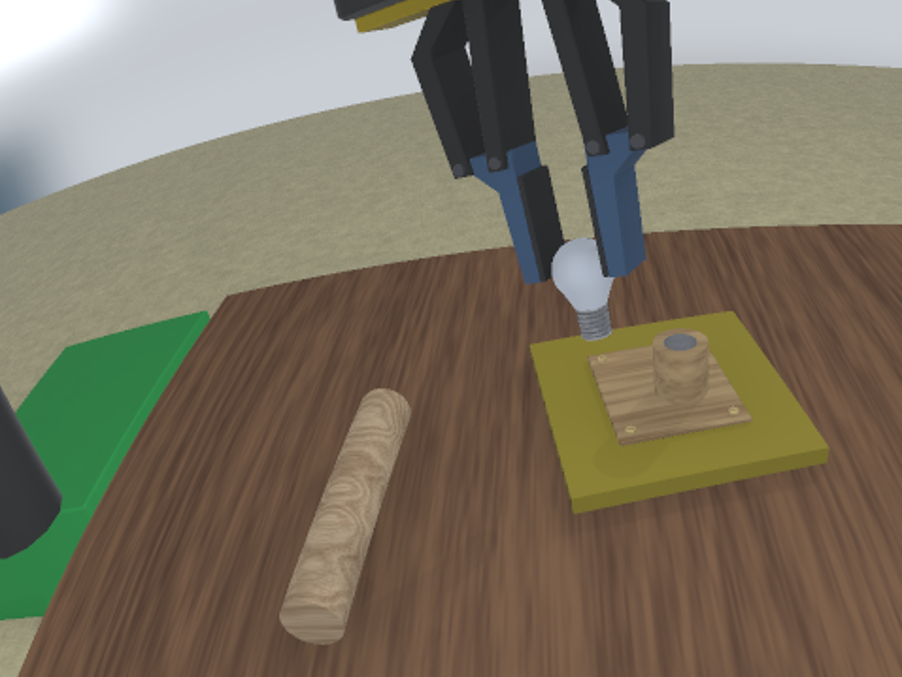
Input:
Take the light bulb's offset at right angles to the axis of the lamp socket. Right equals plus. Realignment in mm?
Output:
31.0 mm
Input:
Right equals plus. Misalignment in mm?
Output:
-31.0 mm
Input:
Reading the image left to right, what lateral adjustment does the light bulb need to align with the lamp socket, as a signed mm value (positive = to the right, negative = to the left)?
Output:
+31.0 mm
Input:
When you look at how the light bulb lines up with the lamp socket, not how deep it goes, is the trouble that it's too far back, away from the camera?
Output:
No
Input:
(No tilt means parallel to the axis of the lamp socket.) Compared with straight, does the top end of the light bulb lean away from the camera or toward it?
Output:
away
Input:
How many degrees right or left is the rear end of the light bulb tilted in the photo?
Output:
6.7° left.
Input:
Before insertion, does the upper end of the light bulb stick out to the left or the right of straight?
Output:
left
